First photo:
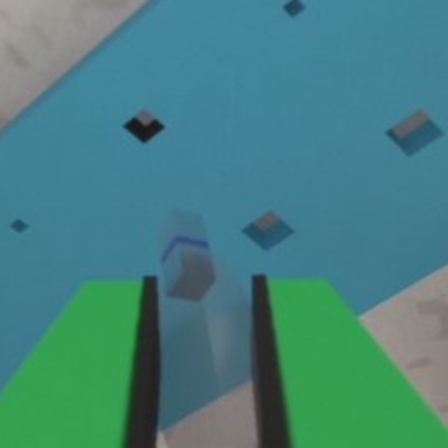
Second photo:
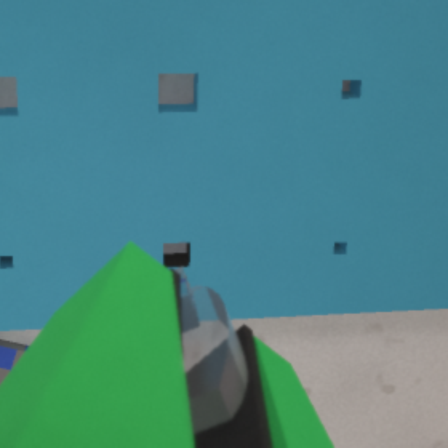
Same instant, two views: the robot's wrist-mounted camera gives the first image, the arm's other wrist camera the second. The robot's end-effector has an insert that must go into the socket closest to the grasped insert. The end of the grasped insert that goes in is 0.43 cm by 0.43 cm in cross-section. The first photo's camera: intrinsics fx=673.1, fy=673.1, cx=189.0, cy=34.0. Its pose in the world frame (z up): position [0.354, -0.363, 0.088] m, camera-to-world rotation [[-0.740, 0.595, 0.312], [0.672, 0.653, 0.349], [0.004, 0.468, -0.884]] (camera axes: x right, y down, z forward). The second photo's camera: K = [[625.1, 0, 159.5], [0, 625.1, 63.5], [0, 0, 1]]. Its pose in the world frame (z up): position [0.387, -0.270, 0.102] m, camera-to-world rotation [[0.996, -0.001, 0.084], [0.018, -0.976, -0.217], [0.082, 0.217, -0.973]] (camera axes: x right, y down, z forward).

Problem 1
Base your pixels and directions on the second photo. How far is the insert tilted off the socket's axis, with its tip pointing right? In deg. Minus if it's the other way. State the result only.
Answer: +1.0
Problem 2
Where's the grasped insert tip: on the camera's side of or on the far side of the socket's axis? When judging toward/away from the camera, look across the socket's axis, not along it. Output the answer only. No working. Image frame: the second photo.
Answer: camera's side
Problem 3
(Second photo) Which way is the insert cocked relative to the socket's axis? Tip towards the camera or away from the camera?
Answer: away
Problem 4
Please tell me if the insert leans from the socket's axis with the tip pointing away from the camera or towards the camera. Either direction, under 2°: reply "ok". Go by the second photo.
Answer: away
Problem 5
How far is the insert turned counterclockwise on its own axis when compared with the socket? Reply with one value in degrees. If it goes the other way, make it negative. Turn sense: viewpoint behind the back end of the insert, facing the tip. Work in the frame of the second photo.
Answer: +20.5
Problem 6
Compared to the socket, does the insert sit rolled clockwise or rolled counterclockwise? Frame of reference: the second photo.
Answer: counterclockwise
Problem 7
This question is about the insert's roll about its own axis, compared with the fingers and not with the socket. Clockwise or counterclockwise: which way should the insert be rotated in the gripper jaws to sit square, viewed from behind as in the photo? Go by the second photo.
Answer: Counterclockwise
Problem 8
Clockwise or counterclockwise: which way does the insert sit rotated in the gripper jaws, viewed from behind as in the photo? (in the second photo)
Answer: Clockwise
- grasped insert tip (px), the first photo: (179, 222)
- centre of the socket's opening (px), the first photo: (144, 126)
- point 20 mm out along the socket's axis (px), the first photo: (134, 224)
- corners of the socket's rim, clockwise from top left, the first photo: (122, 126), (144, 108), (165, 127), (144, 144)
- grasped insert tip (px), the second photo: (173, 285)
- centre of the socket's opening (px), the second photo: (176, 255)
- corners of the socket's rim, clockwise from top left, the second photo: (163, 243), (190, 242), (189, 266), (163, 267)
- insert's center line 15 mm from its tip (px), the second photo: (180, 337)
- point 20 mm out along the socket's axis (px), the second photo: (192, 329)
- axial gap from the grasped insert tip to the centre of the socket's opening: 17 mm
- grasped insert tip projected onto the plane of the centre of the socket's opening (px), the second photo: (162, 226)
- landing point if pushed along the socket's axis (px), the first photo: (180, 139)
